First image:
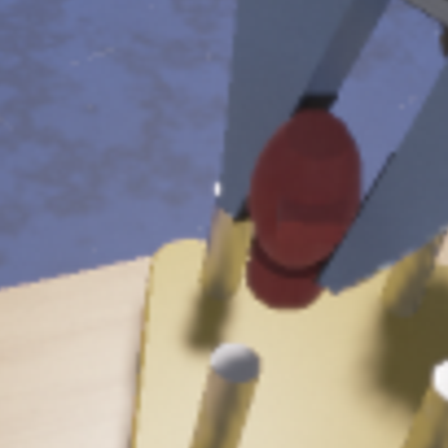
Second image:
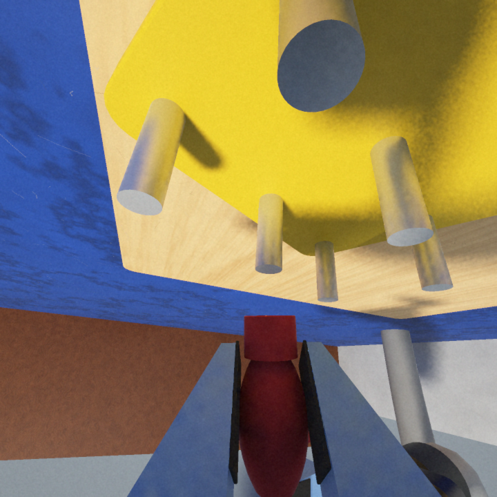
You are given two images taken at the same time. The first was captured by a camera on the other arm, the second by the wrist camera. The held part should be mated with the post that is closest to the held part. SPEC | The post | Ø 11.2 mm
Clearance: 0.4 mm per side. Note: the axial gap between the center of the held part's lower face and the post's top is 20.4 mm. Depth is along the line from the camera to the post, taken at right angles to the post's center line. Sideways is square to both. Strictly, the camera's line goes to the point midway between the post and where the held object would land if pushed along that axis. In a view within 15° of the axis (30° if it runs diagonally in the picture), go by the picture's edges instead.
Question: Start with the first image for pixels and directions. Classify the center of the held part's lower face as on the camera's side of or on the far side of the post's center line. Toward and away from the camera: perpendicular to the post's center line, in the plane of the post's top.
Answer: far side
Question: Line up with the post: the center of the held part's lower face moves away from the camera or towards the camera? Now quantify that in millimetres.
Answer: towards, 8.7 mm
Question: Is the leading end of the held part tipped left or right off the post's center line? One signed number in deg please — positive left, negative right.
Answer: -1.2
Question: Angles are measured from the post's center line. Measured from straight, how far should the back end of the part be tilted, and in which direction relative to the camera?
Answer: 11.0°, away from the camera
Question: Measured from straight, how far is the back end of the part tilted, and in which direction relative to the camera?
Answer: 11.0°, toward the camera
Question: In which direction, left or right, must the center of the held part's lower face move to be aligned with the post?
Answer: left
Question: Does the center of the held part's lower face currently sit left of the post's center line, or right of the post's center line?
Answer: right
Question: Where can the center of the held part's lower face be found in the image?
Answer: (285, 277)
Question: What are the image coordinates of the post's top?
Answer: (236, 362)
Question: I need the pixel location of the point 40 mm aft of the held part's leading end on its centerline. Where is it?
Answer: (312, 159)
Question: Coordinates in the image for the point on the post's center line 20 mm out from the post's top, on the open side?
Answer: (252, 302)
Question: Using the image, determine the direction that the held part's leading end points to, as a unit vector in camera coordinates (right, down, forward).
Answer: [0.08, 0.70, 0.71]
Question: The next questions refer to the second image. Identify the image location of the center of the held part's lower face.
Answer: (269, 315)
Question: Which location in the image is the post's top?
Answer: (268, 269)
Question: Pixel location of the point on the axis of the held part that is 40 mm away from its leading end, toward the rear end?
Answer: (273, 456)
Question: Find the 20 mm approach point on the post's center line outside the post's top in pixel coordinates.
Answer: (266, 319)
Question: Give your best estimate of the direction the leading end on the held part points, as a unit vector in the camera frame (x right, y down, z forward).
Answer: [-0.01, -0.96, 0.26]
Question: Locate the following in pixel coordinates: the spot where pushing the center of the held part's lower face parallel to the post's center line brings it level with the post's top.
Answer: (271, 259)
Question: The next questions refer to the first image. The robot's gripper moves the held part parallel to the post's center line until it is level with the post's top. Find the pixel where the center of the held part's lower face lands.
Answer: (268, 339)
